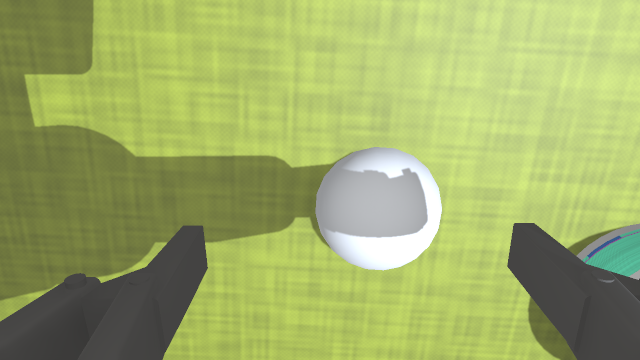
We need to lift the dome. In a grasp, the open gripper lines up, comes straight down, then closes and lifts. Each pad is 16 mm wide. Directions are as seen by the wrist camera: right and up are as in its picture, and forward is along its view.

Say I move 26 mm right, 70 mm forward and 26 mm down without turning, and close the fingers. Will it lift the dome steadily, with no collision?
No

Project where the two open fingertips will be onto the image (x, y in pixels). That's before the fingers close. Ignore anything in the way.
(297, 279) and (498, 278)

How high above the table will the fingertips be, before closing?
18 mm
